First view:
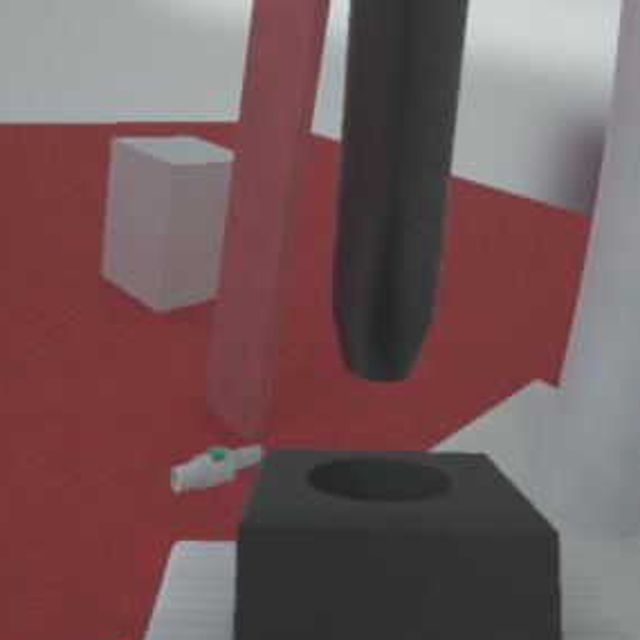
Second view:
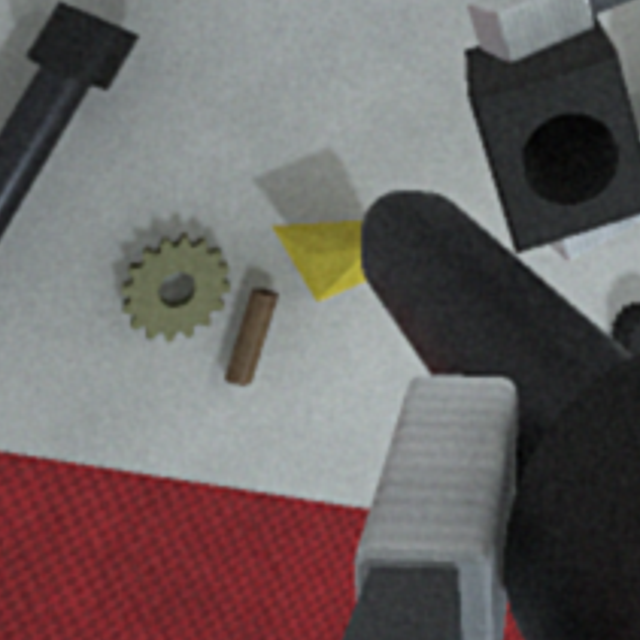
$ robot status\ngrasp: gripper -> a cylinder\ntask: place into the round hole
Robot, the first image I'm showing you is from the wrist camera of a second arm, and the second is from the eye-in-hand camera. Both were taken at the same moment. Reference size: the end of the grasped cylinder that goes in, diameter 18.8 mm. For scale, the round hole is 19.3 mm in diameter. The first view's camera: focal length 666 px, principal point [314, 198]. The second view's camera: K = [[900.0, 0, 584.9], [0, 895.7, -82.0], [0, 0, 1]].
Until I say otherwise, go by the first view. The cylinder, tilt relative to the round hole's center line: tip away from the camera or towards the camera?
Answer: Away
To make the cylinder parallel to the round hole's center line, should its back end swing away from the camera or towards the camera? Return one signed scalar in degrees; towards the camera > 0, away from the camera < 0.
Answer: -21
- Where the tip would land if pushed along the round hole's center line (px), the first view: [377, 424]
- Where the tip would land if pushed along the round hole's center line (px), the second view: [399, 198]
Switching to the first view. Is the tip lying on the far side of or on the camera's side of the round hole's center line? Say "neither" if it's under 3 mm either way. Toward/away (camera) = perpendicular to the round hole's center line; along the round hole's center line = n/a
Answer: Far side
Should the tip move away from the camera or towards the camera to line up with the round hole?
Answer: Towards
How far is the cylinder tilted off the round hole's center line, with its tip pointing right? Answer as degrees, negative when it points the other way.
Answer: -4
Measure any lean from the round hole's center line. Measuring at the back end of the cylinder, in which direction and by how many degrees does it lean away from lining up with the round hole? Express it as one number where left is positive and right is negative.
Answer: -4°
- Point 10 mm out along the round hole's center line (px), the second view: [577, 182]
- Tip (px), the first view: [378, 364]
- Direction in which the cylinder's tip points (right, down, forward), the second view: [-0.47, -0.01, 0.88]
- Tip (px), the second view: [396, 225]
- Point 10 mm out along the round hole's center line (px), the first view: [378, 399]
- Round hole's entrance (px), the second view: [570, 159]
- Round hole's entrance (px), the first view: [378, 478]
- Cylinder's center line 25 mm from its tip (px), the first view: [389, 232]
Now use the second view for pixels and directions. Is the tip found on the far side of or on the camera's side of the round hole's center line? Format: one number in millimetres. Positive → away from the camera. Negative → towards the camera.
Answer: 3.5
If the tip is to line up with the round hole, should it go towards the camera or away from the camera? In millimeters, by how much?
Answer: 3.5 mm towards
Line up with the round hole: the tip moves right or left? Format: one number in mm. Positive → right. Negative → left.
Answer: 33.2
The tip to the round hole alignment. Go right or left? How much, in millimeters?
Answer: 33.2 mm right
